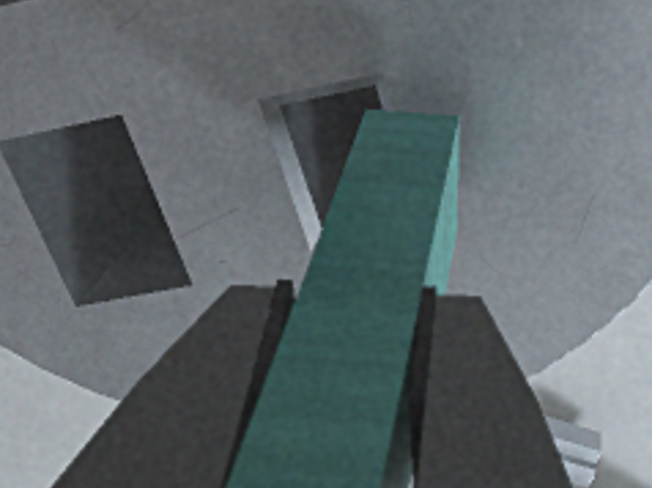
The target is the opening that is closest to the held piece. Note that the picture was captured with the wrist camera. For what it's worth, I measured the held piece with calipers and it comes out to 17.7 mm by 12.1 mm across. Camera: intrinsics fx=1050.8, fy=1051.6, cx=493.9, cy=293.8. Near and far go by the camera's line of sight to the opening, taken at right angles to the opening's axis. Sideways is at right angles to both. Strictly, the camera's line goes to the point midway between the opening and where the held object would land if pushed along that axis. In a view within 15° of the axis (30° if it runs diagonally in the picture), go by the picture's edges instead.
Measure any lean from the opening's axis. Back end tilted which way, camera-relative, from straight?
Away from the camera.

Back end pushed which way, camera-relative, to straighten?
Toward the camera.

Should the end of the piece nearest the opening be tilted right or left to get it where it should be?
right

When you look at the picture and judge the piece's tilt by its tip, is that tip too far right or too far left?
The tip is too far left.

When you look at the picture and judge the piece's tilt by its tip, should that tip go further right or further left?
The tip should go further right.

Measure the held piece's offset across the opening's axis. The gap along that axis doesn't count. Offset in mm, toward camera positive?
7.4 mm

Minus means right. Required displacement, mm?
8.7 mm

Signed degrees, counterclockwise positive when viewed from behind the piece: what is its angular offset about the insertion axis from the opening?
-16
